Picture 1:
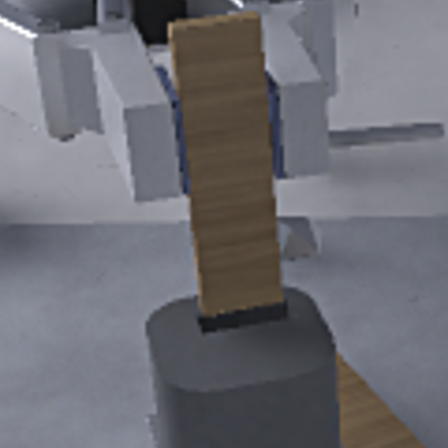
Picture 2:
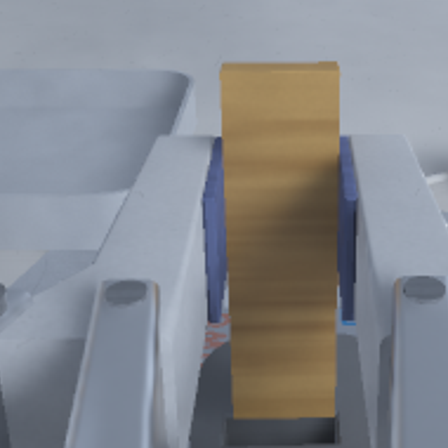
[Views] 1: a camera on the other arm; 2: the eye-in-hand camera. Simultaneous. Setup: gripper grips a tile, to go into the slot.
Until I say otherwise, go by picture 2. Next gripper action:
It's lined up and straight, so guide it straight in.
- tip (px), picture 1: [241, 304]
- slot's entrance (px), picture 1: [245, 316]
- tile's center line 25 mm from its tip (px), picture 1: [232, 204]
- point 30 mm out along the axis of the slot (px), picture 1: [234, 196]
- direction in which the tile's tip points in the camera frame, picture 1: [0.05, 0.86, 0.51]
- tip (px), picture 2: [284, 409]
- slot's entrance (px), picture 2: [280, 428]
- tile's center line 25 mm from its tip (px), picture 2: [282, 292]
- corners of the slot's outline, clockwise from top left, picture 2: [226, 415], [335, 413], [337, 441], [223, 444]
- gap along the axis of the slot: 3.7 mm
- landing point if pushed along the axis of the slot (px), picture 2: [284, 425]
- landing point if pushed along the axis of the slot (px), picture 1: [243, 318]
